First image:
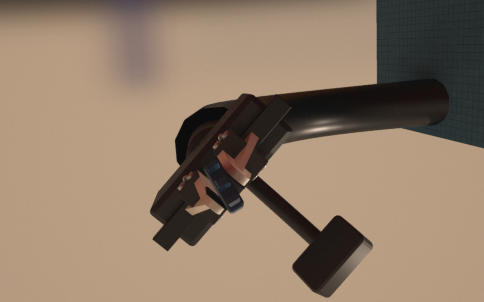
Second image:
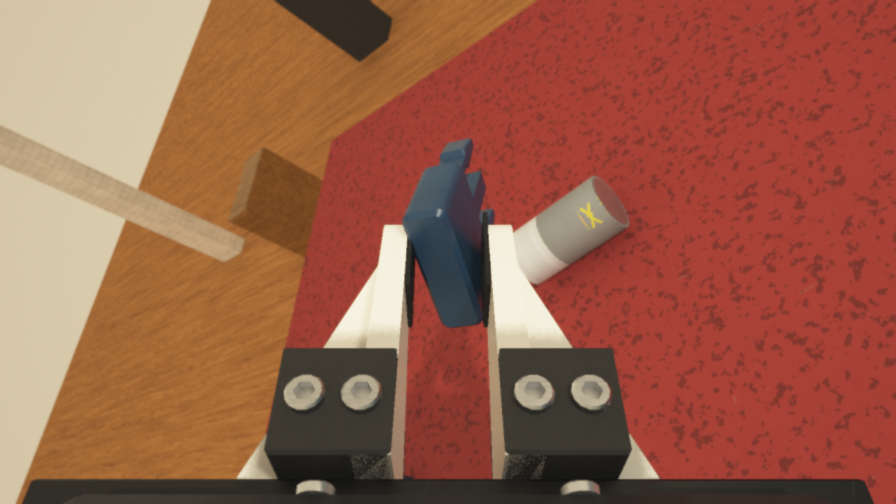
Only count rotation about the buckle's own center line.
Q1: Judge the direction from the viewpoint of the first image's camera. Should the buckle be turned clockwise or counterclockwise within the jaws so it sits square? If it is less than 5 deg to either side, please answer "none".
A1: counterclockwise
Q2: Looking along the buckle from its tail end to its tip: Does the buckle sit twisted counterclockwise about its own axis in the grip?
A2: yes
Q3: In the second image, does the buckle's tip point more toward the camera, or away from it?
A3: away
